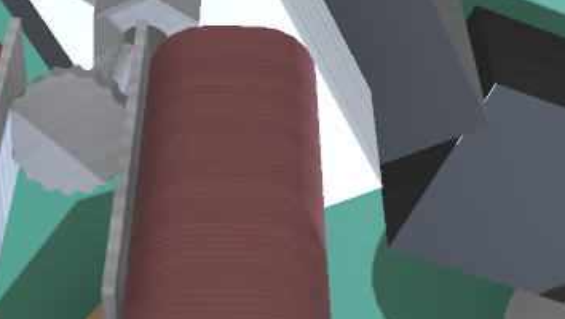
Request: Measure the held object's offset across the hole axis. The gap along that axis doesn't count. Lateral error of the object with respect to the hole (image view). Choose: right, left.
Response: Left

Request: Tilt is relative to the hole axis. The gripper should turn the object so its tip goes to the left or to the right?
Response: So the tip goes to the left.

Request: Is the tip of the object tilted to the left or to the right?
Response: The tip is tilted to the right.

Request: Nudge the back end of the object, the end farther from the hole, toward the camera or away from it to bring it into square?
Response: Away from it

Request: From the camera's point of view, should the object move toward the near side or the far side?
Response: Toward the near side.

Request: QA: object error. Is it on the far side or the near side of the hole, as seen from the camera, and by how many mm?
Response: Far side, 1.5 mm
